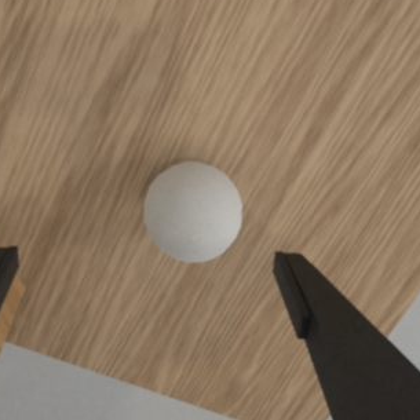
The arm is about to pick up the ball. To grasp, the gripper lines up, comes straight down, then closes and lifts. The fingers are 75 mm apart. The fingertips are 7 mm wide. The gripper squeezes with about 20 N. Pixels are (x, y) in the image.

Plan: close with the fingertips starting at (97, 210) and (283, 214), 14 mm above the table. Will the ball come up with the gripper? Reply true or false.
true
